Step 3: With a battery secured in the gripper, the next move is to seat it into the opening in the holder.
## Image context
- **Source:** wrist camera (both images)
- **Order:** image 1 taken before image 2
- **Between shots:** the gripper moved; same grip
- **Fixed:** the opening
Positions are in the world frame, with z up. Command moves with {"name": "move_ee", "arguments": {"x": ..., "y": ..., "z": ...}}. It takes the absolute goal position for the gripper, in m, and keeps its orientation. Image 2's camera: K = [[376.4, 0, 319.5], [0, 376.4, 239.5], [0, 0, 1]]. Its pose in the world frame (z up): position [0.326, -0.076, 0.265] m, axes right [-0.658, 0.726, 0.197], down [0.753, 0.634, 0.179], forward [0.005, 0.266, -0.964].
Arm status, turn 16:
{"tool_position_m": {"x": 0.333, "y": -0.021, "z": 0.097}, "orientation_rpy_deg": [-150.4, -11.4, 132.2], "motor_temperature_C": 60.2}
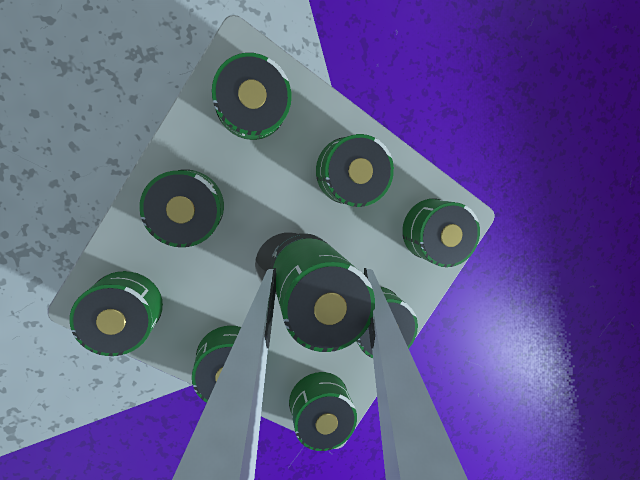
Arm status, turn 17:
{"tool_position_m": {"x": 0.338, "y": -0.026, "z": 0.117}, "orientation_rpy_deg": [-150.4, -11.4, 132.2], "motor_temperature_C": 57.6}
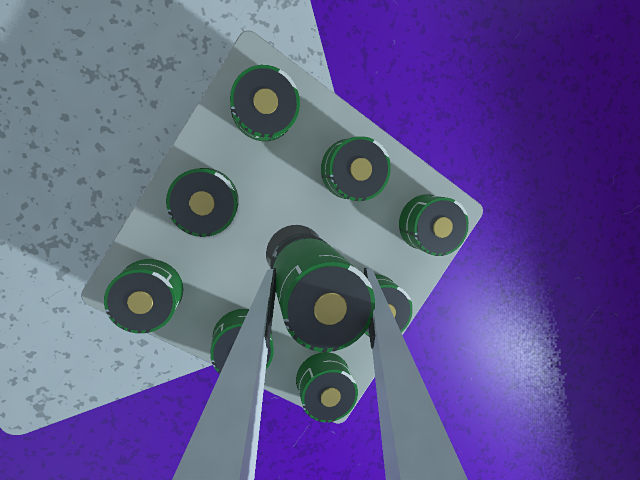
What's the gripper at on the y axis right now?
-0.026 m

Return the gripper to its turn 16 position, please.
{"name": "move_ee", "arguments": {"x": 0.333, "y": -0.021, "z": 0.097}}
